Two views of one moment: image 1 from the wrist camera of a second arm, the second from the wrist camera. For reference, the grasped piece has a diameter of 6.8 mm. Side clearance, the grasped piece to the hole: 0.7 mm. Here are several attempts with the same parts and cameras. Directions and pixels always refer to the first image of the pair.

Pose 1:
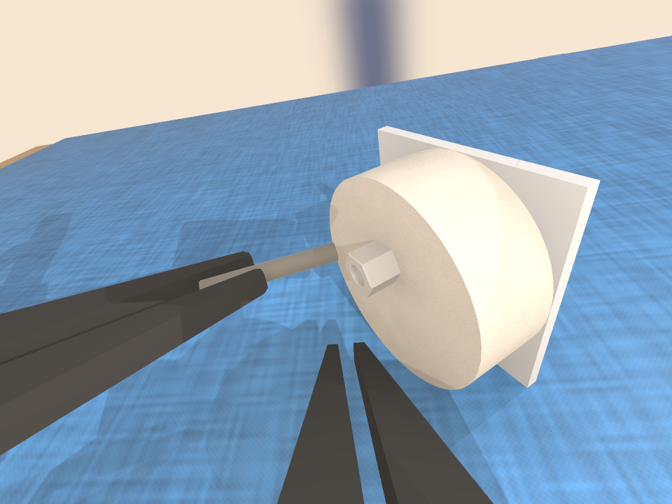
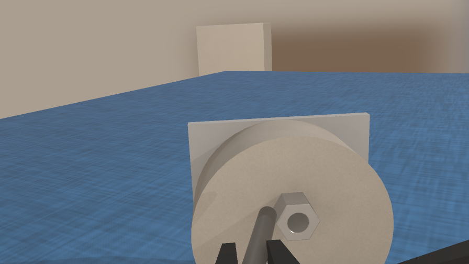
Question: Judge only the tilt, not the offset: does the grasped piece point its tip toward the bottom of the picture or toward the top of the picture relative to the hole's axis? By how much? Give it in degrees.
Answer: 10° down
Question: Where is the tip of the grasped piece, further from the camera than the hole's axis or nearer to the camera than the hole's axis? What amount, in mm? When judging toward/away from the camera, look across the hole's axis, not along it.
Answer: 5.8 mm further
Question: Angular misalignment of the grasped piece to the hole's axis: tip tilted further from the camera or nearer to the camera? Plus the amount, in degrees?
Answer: 10° nearer
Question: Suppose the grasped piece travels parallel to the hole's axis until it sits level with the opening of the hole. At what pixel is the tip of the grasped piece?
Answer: [337, 250]

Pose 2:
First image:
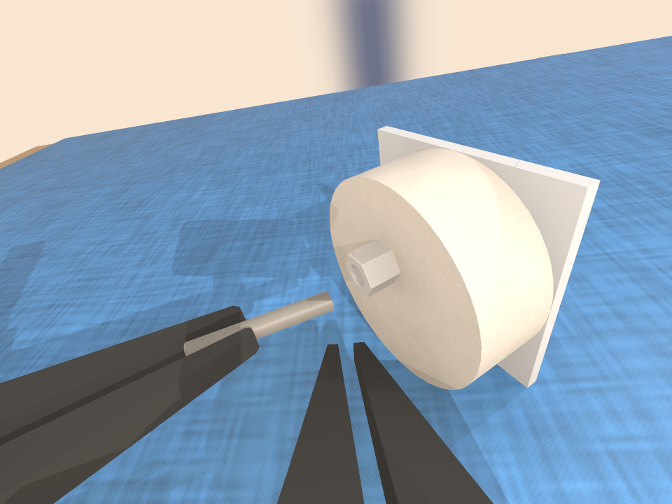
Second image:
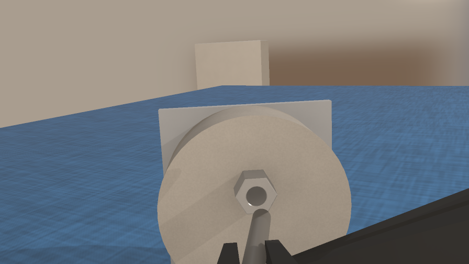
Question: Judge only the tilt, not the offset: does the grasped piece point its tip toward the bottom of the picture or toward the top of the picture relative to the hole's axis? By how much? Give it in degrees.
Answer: 7° down
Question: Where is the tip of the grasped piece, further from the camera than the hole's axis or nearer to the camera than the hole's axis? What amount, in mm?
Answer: 2.3 mm further
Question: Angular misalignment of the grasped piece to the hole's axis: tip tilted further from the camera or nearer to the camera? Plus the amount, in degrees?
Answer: 7° nearer
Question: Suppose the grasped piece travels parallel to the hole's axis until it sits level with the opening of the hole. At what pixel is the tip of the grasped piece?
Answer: [359, 285]

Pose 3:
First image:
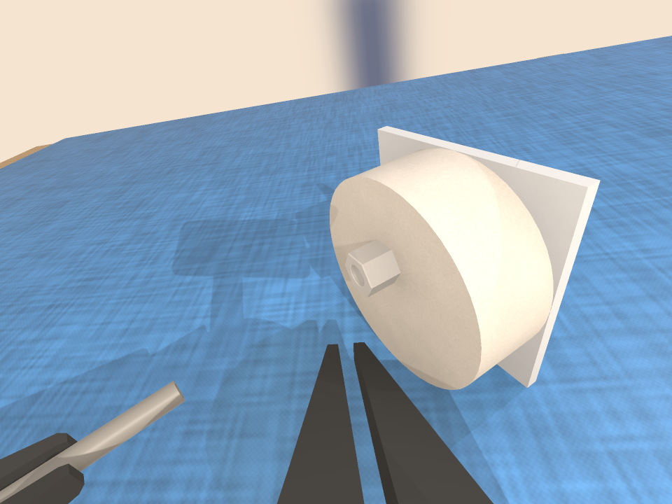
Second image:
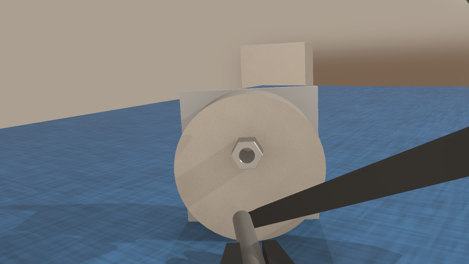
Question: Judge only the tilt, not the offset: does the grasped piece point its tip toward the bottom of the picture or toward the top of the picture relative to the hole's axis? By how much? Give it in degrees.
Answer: 5° up
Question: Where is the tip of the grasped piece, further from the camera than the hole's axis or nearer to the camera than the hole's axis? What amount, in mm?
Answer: 5.8 mm further
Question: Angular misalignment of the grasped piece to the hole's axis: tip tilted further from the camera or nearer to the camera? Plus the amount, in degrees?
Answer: 6° further
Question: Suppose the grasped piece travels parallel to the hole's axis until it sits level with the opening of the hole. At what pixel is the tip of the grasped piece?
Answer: [359, 293]

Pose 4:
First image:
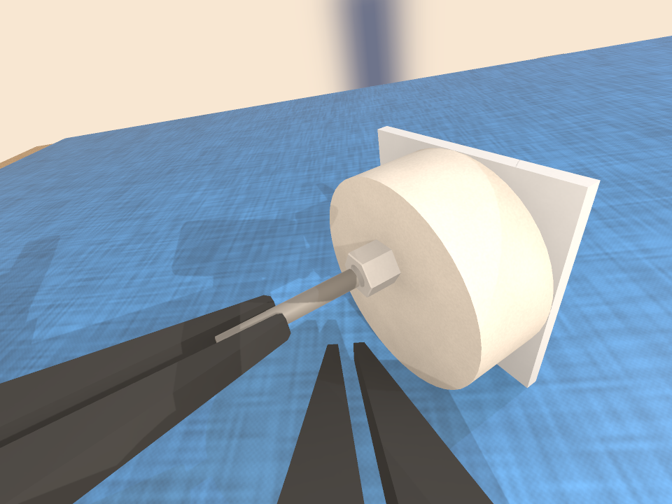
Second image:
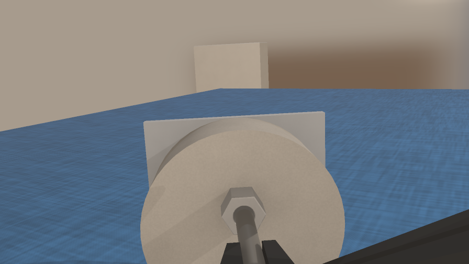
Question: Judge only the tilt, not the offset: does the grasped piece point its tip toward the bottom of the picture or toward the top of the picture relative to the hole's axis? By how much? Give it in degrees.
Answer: 0°
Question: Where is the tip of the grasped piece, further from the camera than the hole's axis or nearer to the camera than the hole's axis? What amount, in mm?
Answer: 0.0 mm
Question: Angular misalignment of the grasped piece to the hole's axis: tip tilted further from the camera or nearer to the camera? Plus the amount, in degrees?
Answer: 0°
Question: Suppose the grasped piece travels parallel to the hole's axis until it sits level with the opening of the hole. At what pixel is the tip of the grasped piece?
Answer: [357, 275]

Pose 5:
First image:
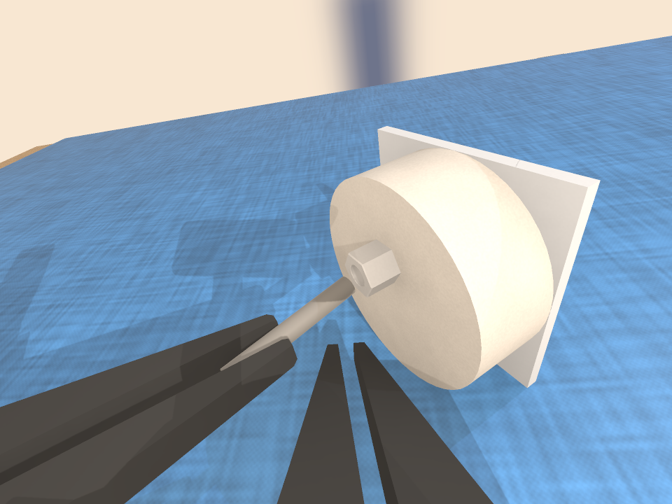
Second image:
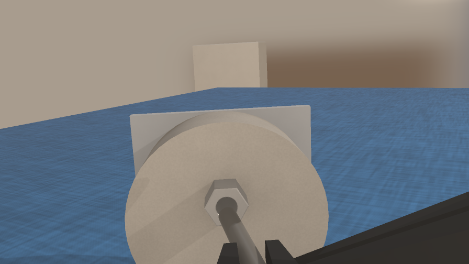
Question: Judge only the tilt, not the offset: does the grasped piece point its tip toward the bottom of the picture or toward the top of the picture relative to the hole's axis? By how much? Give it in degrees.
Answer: 9° up
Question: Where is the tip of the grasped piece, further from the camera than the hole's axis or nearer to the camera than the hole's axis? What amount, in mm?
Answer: 1.1 mm further
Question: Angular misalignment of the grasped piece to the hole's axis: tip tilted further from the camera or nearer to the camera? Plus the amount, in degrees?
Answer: 5° further
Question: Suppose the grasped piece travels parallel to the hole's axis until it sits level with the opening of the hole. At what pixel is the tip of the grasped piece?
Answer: [357, 279]
